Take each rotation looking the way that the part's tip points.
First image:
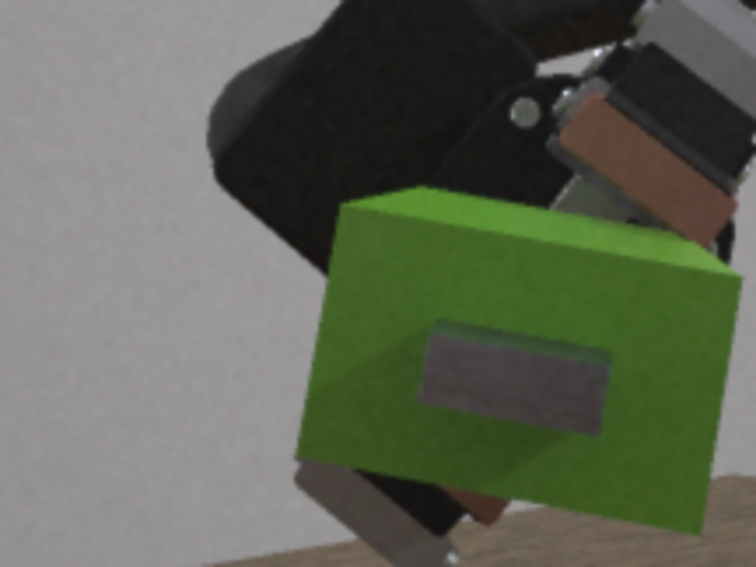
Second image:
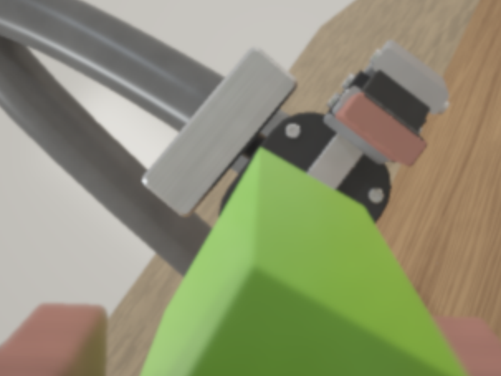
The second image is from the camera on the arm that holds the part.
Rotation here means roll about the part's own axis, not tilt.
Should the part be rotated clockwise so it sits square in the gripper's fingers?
no

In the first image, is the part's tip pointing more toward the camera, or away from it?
toward

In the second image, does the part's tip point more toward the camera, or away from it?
away

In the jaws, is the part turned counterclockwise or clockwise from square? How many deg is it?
28 degrees clockwise
